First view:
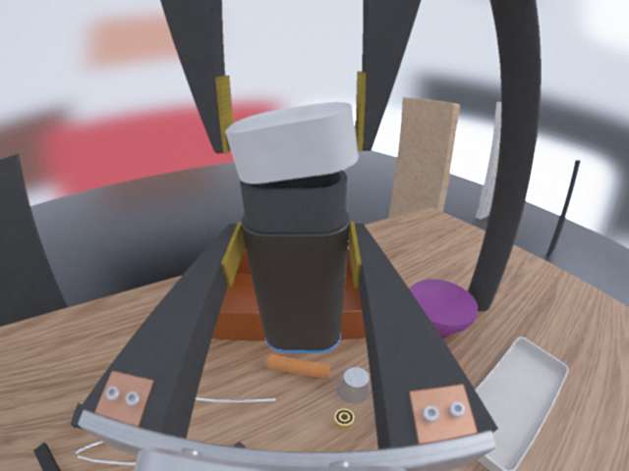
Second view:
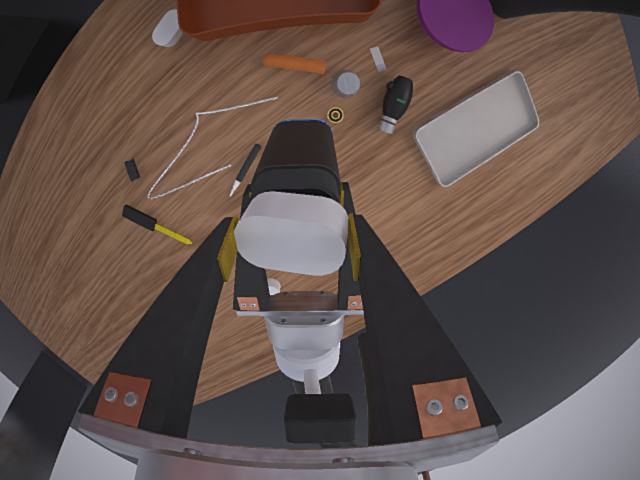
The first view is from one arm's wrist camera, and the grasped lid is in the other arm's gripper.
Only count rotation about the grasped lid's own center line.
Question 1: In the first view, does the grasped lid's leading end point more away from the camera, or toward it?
Away
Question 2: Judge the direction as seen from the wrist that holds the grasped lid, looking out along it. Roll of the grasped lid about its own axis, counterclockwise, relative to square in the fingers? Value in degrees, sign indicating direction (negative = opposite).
-3
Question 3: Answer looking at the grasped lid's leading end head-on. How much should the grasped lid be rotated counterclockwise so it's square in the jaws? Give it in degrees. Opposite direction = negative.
-3
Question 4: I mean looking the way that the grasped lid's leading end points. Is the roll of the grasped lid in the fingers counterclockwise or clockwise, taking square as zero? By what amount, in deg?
Clockwise, 3°
